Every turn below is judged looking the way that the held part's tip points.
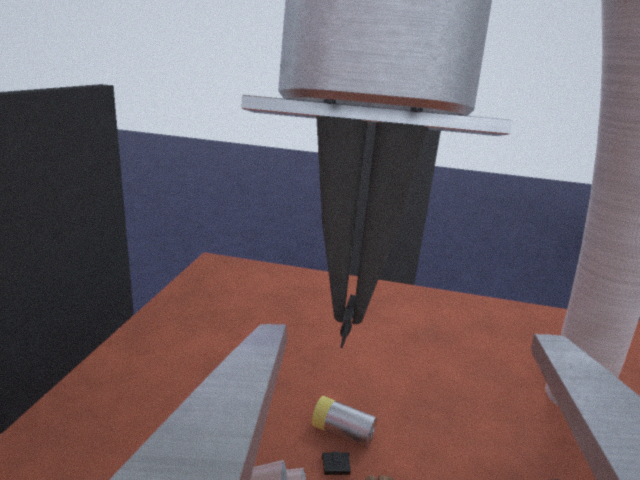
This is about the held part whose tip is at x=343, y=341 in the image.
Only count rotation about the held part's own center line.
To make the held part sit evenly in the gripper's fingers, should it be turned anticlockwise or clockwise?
clockwise
